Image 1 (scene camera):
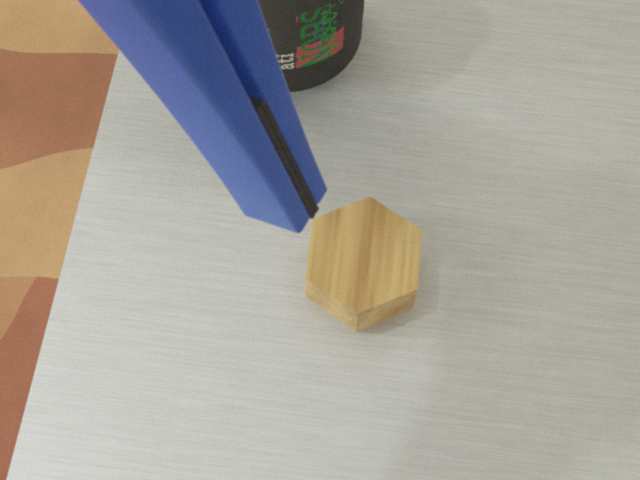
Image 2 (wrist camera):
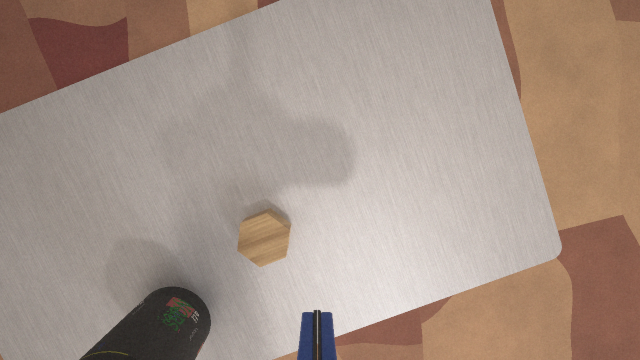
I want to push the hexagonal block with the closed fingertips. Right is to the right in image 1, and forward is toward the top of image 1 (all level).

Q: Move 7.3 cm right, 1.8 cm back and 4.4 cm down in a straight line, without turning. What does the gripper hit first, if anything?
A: Nothing
